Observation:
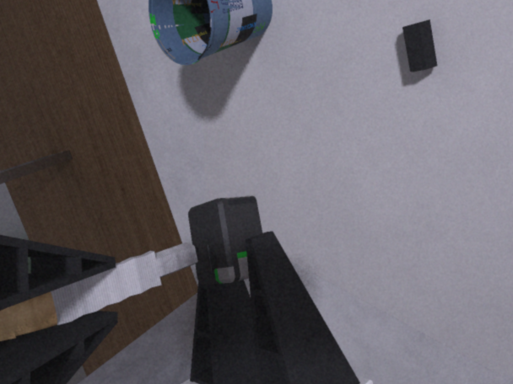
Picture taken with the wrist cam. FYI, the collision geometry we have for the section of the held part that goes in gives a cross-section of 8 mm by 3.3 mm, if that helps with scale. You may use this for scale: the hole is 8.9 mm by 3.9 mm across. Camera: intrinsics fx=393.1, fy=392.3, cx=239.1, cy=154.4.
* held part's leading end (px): (193, 253)
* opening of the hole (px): (212, 257)
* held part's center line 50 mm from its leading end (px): (26, 315)
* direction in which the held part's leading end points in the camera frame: [0.79, -0.18, 0.58]
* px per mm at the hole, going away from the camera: 1.7
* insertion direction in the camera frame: [0.78, 0.00, 0.63]
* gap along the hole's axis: 5.1 mm
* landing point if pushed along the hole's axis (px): (206, 251)
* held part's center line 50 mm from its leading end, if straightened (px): (24, 284)
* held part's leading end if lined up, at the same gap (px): (200, 260)
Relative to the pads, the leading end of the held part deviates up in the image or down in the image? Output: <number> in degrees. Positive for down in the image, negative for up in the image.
-10
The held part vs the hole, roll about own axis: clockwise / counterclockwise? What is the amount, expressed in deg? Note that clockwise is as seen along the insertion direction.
clockwise, 9°
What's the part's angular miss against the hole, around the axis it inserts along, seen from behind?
9 degrees clockwise
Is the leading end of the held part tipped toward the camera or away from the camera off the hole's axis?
toward
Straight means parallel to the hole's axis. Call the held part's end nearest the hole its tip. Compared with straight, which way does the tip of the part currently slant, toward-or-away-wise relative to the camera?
Toward the camera
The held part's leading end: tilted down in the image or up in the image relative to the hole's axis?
up
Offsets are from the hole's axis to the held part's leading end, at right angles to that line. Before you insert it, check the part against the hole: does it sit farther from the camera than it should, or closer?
Farther
